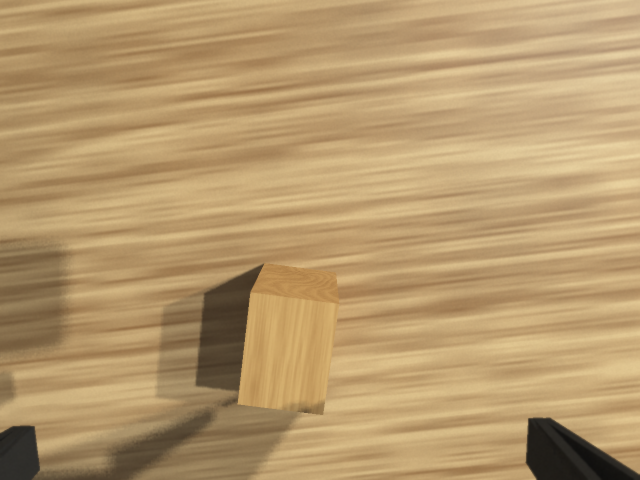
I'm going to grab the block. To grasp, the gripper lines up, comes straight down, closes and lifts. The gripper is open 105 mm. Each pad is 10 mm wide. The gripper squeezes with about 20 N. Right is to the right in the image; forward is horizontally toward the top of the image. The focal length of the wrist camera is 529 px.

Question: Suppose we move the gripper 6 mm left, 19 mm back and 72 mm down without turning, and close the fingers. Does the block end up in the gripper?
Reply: Yes.

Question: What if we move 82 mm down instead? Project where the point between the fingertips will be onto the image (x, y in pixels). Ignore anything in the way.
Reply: [298, 319]

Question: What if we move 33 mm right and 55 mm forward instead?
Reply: [445, 186]

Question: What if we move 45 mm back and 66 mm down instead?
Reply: [297, 455]

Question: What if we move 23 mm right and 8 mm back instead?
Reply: [389, 477]

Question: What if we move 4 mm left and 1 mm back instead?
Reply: [263, 450]

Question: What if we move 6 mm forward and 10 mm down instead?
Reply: [284, 396]
